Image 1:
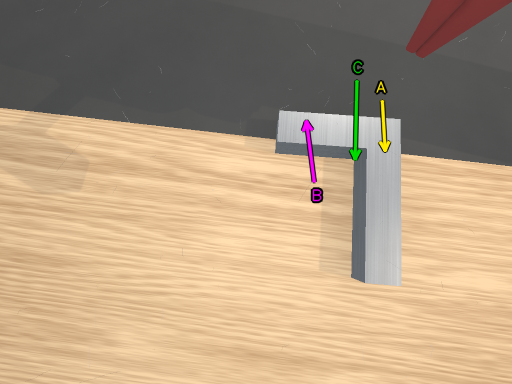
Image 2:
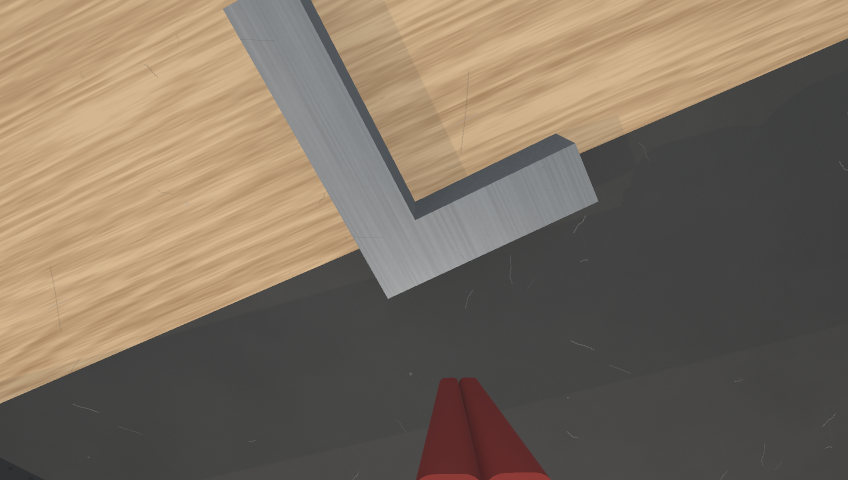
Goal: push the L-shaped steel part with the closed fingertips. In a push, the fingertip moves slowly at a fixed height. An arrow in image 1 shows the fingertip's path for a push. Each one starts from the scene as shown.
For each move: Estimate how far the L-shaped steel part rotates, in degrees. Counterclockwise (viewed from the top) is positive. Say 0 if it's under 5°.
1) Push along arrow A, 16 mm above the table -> -18
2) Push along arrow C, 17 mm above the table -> 0
